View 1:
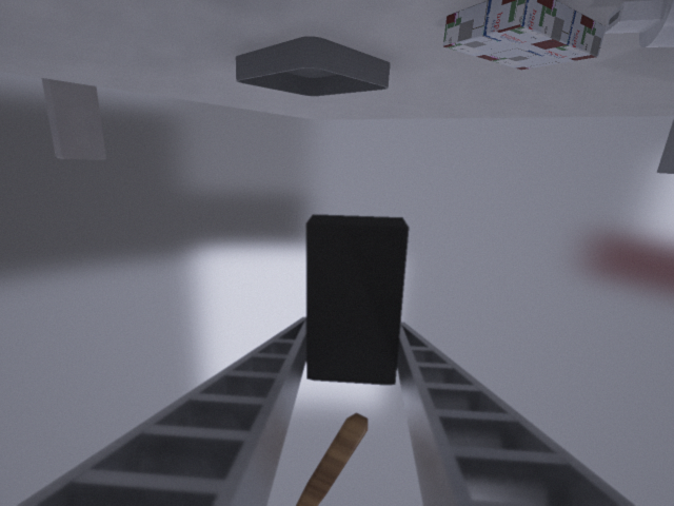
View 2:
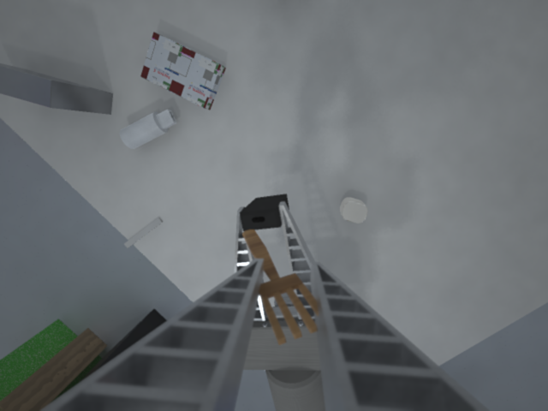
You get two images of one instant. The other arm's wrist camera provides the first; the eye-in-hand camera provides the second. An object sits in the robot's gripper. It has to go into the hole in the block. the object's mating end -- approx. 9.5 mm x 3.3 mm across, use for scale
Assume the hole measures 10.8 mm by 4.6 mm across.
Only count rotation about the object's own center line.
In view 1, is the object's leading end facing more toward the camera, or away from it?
toward
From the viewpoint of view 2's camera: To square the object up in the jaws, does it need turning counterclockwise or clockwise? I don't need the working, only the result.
clockwise
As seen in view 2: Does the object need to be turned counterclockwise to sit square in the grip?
no
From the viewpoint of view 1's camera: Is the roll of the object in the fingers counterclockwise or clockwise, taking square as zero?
clockwise
